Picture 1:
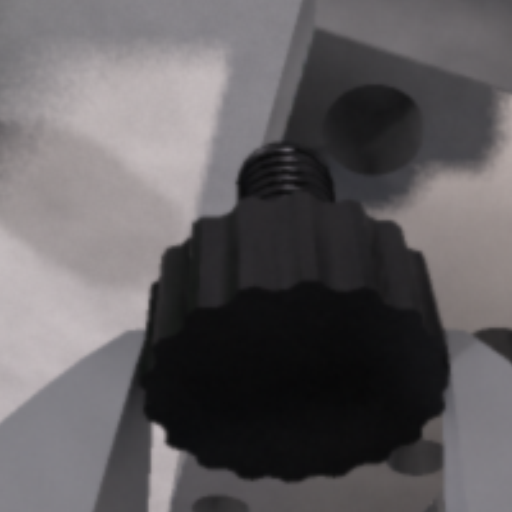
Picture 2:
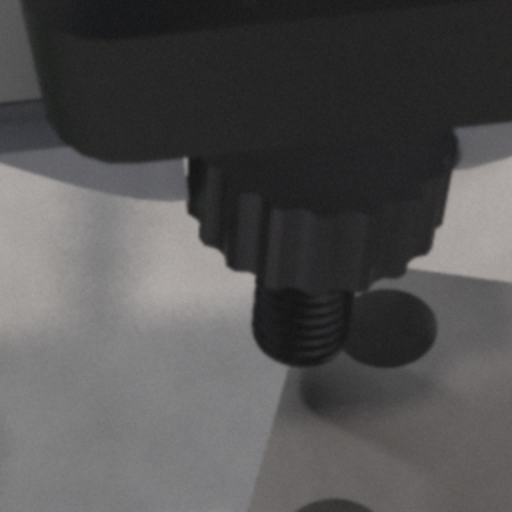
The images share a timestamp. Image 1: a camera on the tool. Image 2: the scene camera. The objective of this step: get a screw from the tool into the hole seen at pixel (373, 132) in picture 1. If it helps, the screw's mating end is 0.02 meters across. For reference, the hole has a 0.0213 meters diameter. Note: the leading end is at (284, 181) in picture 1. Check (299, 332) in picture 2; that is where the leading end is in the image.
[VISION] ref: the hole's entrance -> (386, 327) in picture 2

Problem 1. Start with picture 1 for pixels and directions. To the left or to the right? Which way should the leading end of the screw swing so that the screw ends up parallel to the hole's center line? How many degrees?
right, 6°
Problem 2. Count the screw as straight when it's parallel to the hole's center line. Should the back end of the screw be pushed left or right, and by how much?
Left, 6°
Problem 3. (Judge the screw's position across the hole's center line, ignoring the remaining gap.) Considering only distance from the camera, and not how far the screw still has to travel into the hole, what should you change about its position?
Move it closer to the camera
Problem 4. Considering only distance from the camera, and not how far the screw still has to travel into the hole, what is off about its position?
It is too far from the camera
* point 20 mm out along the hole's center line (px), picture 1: (375, 190)
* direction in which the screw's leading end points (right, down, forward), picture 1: [-0.11, -0.74, 0.67]
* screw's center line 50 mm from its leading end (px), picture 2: (320, 150)
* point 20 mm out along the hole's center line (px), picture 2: (386, 263)
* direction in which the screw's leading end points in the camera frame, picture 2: [-0.06, 0.60, 0.80]
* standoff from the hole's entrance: 8.8 mm
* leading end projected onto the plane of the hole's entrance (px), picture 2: (301, 360)
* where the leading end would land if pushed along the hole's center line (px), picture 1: (287, 157)
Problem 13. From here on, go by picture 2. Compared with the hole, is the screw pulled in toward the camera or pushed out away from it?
Pulled in
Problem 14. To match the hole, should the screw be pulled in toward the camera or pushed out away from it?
Pushed out
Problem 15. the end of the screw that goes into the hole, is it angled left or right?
left
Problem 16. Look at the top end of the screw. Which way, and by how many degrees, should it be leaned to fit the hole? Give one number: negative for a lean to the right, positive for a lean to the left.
+6°
